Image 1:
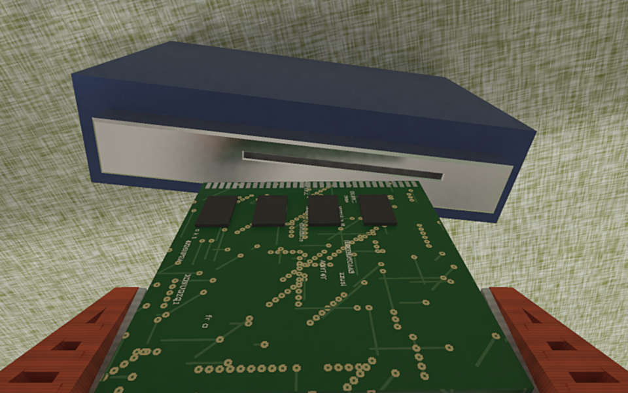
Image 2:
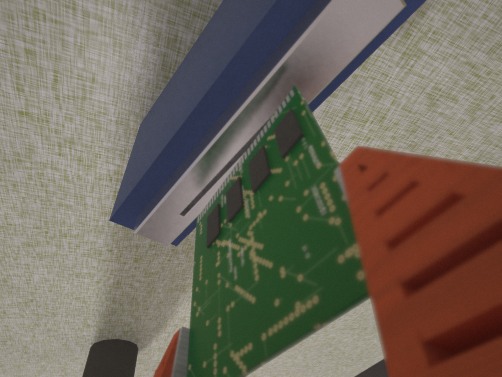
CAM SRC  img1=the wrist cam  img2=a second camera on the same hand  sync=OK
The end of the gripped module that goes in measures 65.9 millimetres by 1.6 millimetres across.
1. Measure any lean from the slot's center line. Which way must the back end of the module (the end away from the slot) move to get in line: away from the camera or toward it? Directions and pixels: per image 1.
Toward it

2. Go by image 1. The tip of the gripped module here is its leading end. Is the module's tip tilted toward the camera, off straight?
Yes.

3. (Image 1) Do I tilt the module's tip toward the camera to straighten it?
No.

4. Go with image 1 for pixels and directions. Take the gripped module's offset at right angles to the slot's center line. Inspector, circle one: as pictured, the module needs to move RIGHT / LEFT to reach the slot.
Right

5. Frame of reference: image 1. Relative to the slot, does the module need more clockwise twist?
Yes.

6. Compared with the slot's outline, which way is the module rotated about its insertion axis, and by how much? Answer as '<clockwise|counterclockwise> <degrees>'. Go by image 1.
counterclockwise 7.4
